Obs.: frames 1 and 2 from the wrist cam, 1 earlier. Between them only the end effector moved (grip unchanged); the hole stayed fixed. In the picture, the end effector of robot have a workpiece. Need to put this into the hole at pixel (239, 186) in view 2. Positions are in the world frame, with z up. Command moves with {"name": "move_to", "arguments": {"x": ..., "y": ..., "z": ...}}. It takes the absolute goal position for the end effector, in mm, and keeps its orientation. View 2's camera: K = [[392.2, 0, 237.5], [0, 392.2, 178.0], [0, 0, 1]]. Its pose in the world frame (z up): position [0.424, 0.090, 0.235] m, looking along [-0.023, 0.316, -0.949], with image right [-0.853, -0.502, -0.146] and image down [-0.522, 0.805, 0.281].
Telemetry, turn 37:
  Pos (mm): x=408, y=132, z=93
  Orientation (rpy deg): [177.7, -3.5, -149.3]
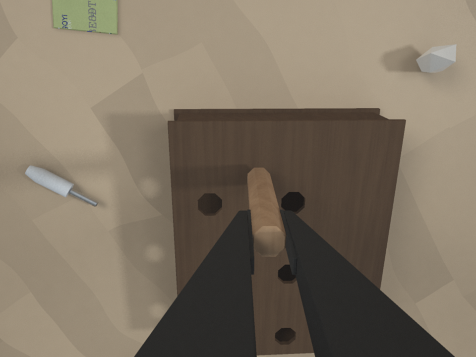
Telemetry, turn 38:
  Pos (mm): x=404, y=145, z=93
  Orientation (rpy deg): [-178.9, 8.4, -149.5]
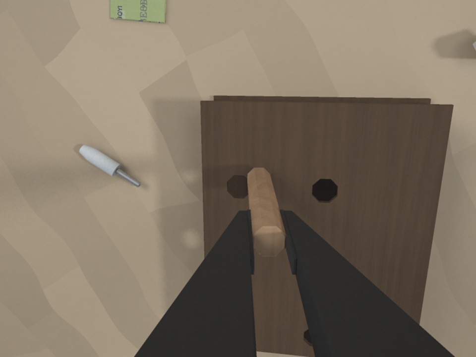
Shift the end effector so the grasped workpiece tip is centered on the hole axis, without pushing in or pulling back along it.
{"name": "move_to", "arguments": {"x": 410, "y": 157, "z": 93}}
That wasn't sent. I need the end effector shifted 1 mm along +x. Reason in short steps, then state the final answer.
Now at x=404, y=145, z=93
Move by x=1, y=0, z=0
x: 404 + 1 = 405
y: 145 + 0 = 145
z: 93 + 0 = 93
Answer: {"name": "move_to", "arguments": {"x": 405, "y": 145, "z": 93}}
